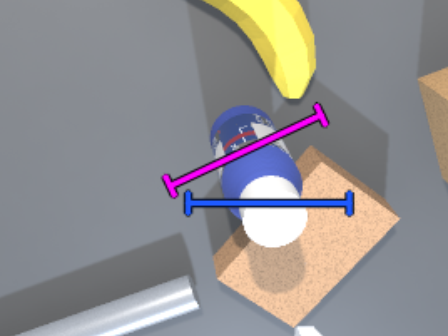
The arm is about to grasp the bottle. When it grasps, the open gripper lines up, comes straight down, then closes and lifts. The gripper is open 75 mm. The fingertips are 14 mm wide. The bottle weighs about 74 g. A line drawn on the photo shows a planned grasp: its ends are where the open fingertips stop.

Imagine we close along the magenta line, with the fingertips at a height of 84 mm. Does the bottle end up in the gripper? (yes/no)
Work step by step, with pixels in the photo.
Open fingertips: (170, 186) and (321, 115)
Way in: clear.
Between the pads: nothing. They close 5 mm to the side of it.
Answer: no
